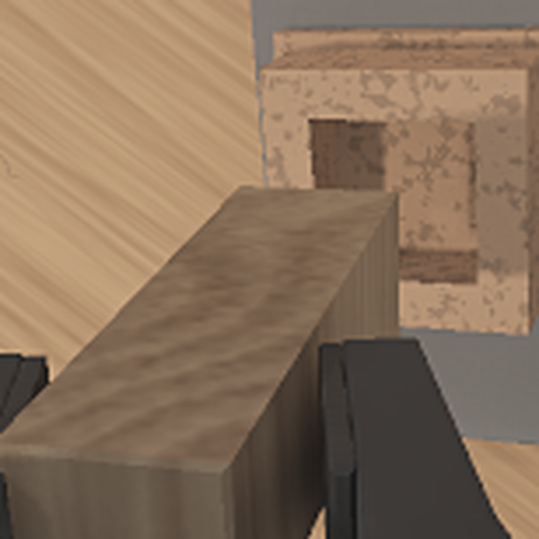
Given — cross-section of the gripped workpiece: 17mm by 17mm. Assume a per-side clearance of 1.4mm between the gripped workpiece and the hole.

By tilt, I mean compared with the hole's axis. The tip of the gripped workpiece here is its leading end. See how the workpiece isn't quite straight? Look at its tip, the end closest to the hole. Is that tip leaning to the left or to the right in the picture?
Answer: Left
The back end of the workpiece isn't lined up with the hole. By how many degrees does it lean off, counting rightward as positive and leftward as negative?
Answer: +5°
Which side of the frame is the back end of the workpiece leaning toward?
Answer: Right
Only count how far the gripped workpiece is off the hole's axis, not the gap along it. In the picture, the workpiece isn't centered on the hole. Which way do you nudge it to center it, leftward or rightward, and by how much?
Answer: Rightward, 3 mm
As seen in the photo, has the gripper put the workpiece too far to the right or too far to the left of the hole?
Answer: It has put it too far to the left.
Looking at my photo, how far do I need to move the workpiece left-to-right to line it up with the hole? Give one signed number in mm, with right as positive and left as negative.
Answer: +3 mm
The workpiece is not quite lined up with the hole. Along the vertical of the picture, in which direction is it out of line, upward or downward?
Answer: Downward
